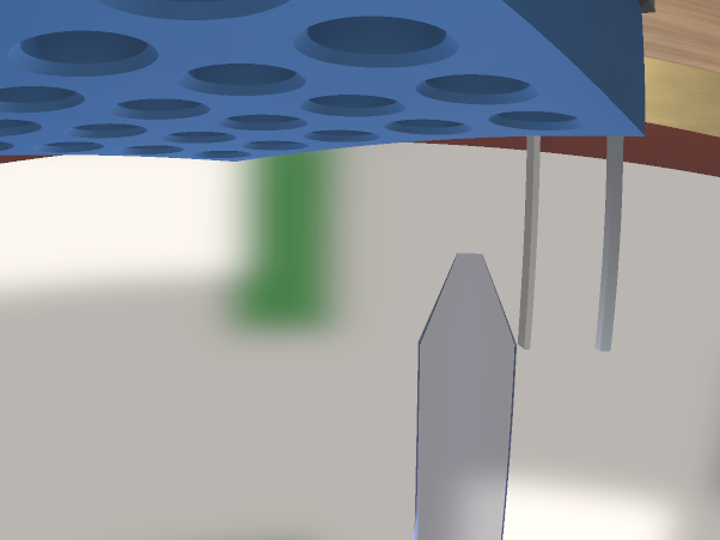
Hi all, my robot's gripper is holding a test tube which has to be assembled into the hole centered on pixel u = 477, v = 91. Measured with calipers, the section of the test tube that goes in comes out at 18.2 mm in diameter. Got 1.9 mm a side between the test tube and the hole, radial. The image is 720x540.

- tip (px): (469, 253)
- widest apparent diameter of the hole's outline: 105 px
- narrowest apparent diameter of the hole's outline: 25 px
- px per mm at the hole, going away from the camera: 1.1
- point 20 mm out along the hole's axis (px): (475, 184)
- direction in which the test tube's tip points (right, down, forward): [0.01, -0.99, -0.16]
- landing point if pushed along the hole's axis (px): (474, 71)
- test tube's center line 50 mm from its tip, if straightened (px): (455, 501)
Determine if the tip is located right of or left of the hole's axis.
left
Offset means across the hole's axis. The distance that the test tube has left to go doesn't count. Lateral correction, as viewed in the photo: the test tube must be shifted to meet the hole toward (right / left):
Right
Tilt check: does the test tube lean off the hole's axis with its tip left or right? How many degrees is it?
left, 1°
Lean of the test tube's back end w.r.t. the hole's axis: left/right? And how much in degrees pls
right, 1°
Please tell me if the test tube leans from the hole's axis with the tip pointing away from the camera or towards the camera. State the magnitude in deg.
away, 3°
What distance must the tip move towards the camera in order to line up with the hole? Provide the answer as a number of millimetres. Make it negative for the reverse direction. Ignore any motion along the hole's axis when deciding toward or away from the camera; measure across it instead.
-15
